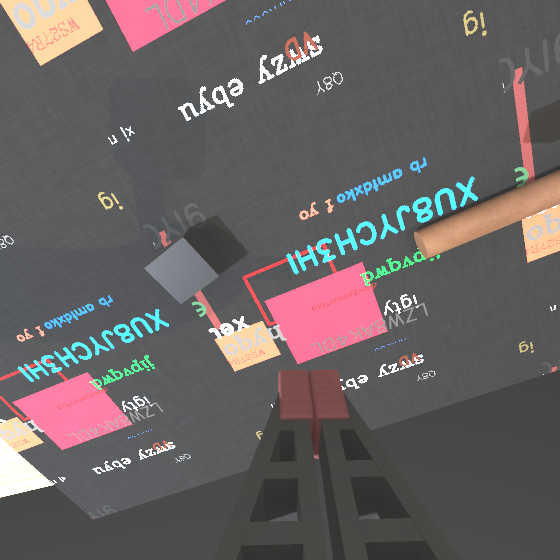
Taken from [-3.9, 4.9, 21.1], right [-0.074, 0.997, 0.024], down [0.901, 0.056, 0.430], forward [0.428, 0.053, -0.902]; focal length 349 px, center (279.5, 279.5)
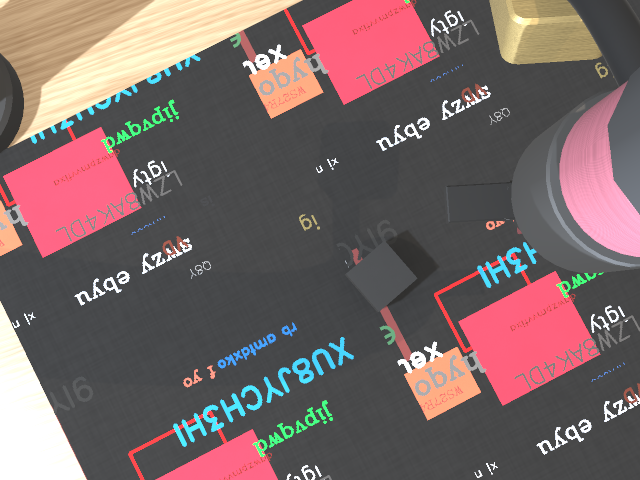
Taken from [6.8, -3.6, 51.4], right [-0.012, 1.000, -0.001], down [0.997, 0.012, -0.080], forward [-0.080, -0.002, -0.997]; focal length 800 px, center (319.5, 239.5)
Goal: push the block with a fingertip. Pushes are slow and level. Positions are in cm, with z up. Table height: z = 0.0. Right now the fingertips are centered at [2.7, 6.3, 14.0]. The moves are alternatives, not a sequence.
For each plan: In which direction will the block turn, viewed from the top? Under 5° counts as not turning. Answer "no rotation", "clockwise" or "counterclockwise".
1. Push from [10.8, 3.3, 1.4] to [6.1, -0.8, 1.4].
clockwise
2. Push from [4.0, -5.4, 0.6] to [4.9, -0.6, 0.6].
counterclockwise
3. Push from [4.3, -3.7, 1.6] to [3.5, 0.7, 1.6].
clockwise
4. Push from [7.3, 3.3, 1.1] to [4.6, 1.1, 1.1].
counterclockwise
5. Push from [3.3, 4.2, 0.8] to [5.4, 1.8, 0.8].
clockwise
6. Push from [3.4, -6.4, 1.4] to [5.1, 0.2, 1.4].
counterclockwise
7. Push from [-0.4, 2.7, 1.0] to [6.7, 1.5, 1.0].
clockwise
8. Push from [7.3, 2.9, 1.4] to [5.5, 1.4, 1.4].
counterclockwise
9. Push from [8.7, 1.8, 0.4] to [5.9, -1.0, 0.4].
clockwise
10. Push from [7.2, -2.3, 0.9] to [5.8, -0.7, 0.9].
no rotation
